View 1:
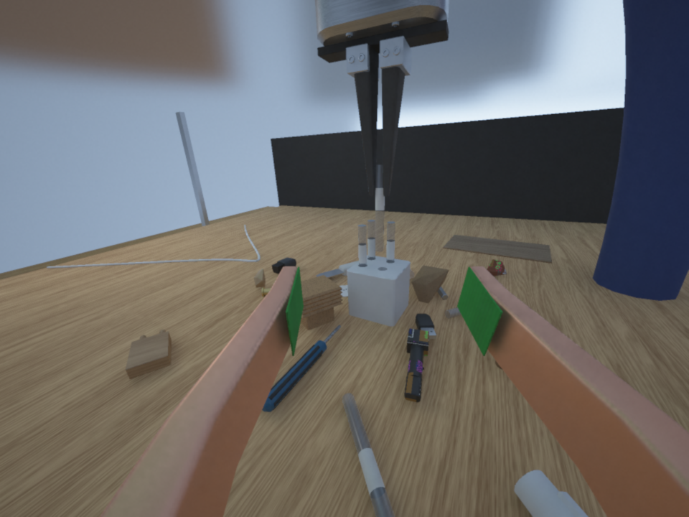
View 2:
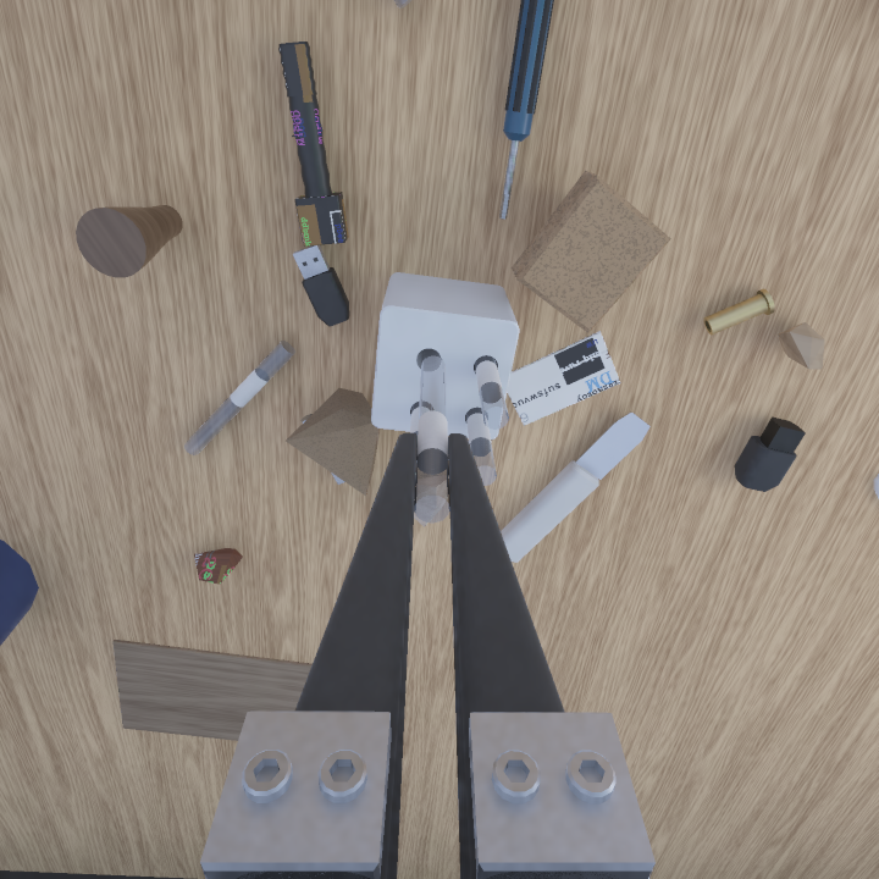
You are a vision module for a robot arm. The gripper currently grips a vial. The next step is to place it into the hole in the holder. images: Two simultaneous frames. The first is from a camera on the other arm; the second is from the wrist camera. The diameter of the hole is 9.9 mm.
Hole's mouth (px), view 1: (382, 268)
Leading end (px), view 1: (379, 250)
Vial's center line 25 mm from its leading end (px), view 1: (379, 225)
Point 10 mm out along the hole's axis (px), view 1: (382, 260)
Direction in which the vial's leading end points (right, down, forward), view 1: [0.02, 0.95, 0.31]
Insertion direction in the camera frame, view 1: [0.04, 0.93, 0.36]
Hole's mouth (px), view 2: (428, 360)
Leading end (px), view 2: (433, 365)
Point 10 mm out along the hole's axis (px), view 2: (428, 369)
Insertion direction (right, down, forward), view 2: [-0.01, -0.49, 0.87]
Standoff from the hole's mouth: 0.0225 m
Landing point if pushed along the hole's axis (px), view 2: (433, 344)
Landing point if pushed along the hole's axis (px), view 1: (379, 271)
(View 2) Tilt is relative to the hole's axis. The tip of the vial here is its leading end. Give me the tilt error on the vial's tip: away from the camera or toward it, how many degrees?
Toward the camera, 3°
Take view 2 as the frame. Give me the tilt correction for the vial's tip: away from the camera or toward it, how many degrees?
Away from the camera, 3°
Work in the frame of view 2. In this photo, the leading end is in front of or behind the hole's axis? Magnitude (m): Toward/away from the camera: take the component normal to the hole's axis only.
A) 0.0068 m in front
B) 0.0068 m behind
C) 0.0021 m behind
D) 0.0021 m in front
A
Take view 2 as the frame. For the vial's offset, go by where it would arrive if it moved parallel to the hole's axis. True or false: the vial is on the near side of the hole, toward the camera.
True
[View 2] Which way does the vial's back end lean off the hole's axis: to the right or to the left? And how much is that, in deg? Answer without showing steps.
0°
